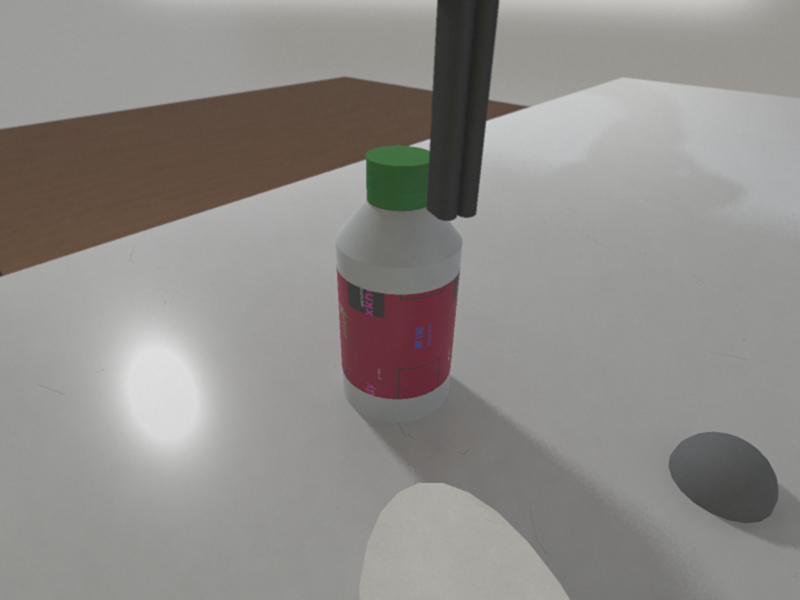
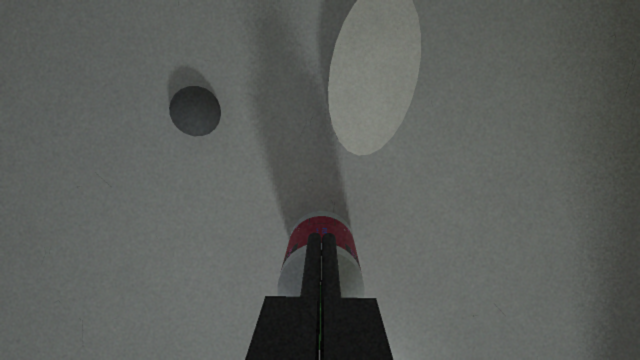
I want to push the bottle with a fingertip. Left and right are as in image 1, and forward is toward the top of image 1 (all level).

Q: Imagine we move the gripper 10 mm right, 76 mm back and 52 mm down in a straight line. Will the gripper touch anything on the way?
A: No.
